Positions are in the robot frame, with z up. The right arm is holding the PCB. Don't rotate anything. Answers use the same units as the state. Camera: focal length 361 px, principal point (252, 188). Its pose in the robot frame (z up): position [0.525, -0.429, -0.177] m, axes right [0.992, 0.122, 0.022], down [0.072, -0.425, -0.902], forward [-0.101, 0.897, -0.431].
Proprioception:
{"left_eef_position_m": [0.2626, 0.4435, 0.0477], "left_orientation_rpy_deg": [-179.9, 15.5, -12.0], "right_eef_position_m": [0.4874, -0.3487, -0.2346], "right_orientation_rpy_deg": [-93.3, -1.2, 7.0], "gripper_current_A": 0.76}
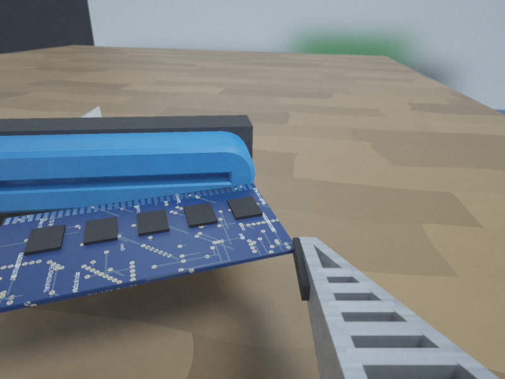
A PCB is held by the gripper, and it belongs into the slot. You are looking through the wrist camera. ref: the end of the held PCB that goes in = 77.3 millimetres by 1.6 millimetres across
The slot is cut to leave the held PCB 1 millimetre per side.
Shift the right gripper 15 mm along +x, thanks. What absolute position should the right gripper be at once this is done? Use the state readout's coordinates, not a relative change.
[0.5024, -0.3487, -0.2346]
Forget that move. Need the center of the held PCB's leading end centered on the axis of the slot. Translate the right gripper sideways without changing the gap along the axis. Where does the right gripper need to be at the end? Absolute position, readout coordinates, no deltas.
[0.4780, -0.3513, -0.2313]
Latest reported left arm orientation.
[-179.9, 15.5, -12.0]
